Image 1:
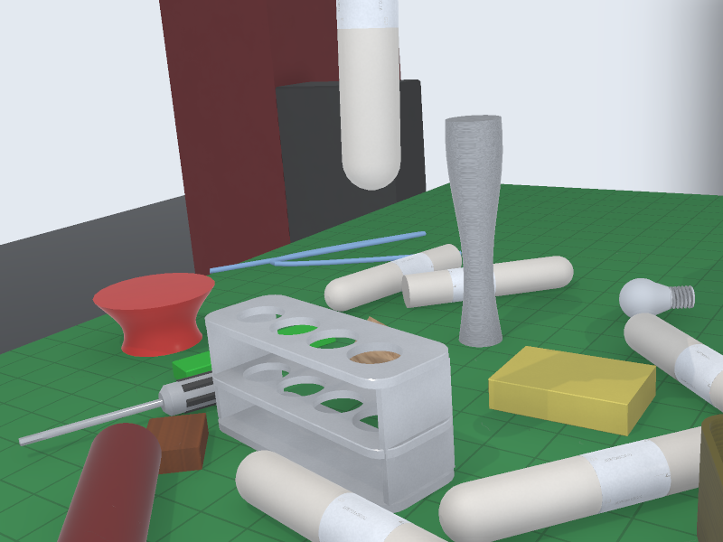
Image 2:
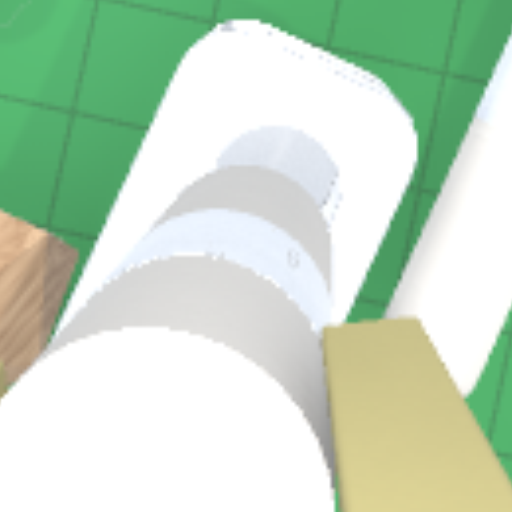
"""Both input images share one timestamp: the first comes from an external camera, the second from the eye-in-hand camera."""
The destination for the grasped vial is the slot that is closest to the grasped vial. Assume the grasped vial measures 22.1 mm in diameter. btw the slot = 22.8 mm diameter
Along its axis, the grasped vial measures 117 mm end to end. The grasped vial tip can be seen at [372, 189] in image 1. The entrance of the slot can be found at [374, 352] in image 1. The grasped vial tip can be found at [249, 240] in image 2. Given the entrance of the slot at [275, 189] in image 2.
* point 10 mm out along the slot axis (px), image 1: [373, 329]
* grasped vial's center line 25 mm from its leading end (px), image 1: [370, 122]
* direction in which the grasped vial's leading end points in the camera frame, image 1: [0.03, 0.96, 0.28]
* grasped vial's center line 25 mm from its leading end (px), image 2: [238, 270]
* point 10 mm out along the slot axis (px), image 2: [274, 198]
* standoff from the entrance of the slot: 66 mm
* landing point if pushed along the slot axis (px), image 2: [260, 174]
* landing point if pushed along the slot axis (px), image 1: [383, 350]
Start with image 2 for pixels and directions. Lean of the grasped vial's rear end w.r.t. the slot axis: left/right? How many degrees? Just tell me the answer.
1° left
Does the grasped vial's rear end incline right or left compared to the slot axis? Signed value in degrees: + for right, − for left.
-1
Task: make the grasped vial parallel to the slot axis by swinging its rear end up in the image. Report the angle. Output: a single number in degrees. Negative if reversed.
-2
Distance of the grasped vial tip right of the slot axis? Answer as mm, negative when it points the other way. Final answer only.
-3
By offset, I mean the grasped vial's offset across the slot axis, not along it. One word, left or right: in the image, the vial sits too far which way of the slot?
left
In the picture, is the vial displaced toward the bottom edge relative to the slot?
No
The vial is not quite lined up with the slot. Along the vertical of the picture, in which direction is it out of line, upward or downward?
Upward
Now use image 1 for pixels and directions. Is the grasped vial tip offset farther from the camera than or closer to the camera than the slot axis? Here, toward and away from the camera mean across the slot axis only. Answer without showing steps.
farther
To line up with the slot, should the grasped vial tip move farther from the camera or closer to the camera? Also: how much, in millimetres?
1 mm closer
